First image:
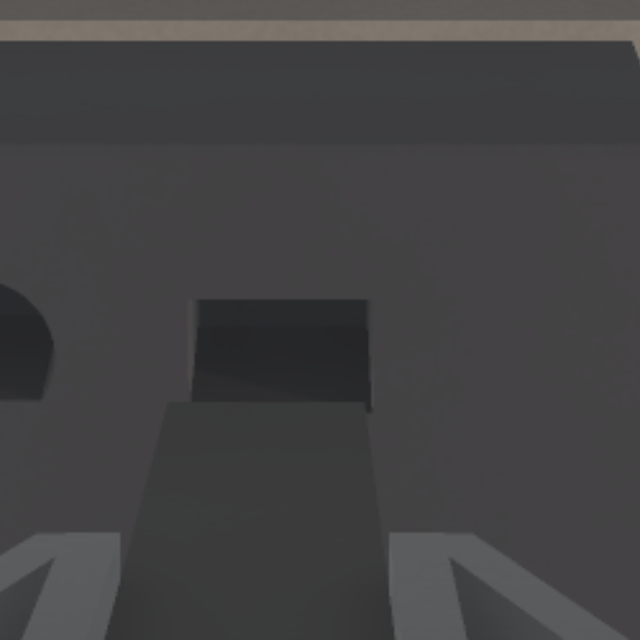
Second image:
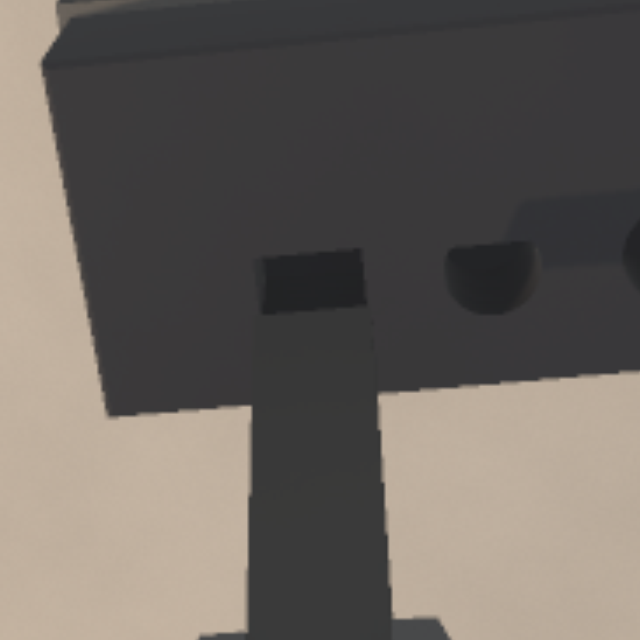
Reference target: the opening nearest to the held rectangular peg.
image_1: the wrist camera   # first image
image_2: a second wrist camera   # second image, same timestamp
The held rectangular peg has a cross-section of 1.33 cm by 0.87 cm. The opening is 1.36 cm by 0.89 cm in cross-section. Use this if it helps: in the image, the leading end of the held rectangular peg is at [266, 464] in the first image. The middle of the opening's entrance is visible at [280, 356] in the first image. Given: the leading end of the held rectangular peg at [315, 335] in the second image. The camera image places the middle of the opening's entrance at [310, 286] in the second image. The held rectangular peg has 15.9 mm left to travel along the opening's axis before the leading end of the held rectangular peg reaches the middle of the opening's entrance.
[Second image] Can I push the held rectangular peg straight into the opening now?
No. Tilt the held rectangular peg's rear end 15 degrees towards the camera, pivoting on its tip. Move the held rectangular peg 0.7 mm left and 0.5 mm away from the camera. Then guide it straight in.
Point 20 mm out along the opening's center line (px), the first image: [276, 488]
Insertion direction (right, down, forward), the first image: [0.00, -0.17, 0.99]
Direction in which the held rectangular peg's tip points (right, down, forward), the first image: [0.00, 0.10, 1.00]
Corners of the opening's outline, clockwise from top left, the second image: [252, 258], [361, 248], [367, 314], [261, 324]
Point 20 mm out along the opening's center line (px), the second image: [308, 354]
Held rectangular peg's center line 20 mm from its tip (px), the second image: [318, 455]
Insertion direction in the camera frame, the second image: [0.00, -0.48, 0.88]
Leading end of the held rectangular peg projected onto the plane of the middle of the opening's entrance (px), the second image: [316, 283]
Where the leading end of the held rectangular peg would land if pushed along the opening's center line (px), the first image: [270, 361]

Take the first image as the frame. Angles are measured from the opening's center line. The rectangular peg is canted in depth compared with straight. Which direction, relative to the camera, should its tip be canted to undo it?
Toward the camera

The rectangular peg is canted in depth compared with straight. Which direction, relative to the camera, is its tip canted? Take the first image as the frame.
Away from the camera
